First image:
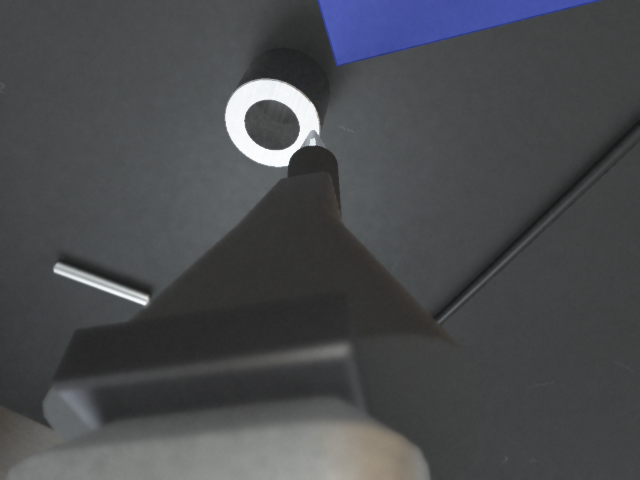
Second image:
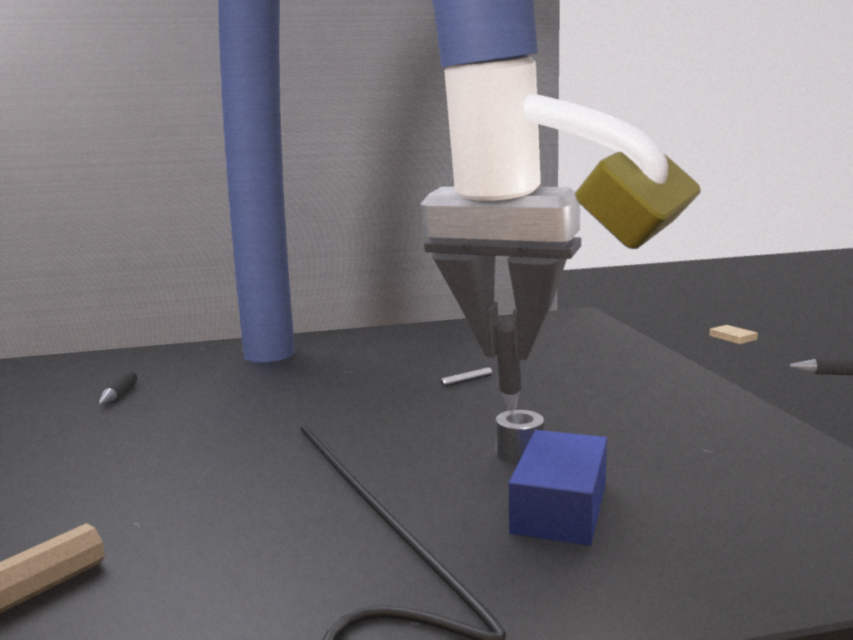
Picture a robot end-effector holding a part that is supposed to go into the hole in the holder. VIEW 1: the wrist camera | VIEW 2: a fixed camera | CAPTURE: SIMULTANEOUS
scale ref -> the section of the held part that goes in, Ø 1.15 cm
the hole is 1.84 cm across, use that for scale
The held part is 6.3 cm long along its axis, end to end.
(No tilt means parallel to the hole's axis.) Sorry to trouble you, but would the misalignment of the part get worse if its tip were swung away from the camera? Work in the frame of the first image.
Yes
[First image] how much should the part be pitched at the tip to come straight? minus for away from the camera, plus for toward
+5°
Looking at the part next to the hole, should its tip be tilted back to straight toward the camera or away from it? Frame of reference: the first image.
Its tip should be tilted back toward the camera.
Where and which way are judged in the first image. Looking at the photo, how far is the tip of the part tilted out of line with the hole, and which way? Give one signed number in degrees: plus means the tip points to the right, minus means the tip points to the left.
-7°
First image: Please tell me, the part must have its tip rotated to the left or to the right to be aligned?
To the right.
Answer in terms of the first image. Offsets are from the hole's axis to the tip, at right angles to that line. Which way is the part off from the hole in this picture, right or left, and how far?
Right, 12.8 mm
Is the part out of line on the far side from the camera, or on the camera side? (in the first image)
On the camera side, 7.7 mm.
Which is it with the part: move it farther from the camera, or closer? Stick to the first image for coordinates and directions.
Move it farther from the camera, 7.7 mm.
